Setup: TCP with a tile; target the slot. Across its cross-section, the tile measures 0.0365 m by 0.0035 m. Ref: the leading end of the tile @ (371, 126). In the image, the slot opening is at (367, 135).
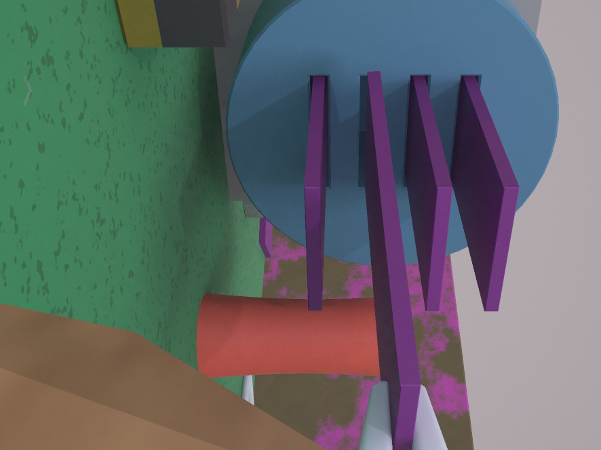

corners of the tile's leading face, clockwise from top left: (367, 71), (380, 70), (375, 174), (363, 175)
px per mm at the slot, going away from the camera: 2.9
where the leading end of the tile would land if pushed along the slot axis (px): (370, 111)
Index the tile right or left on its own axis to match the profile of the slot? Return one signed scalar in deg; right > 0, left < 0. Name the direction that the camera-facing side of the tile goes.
0
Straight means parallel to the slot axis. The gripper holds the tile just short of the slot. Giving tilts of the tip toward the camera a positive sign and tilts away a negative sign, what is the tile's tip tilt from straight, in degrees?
+9°
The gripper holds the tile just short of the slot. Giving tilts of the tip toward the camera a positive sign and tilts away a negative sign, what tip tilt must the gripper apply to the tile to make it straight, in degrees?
-9°
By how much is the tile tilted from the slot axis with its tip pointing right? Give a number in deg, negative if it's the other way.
-1
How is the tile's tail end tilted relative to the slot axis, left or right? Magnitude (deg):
right, 1 degree
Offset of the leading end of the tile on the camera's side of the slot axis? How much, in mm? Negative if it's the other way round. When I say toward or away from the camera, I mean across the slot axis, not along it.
7.9
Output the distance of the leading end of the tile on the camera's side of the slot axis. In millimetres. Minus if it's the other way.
7.9
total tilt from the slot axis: 9 degrees
